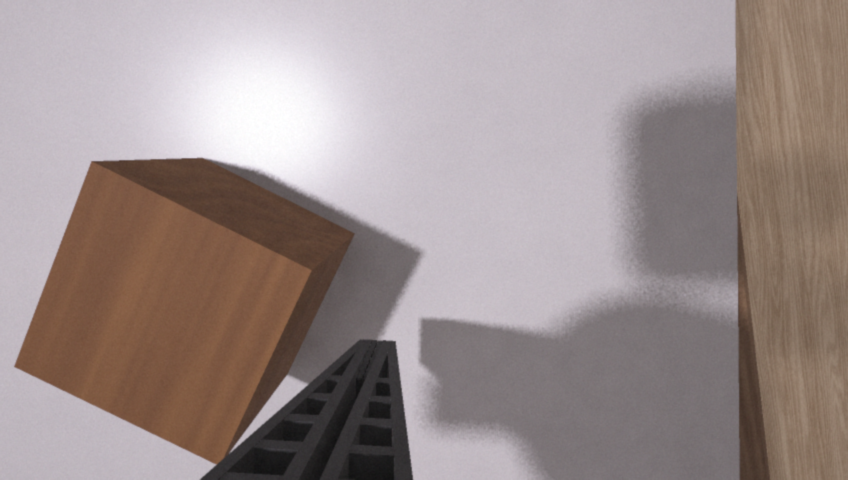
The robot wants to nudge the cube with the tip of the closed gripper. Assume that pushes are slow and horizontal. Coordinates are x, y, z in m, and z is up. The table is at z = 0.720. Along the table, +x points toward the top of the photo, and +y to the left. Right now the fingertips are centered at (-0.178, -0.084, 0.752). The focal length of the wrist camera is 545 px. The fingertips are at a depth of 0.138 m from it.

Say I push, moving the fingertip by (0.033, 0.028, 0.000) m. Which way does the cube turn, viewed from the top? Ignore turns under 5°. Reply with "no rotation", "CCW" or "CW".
CCW

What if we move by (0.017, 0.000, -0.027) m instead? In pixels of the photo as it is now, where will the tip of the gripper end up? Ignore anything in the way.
(389, 275)
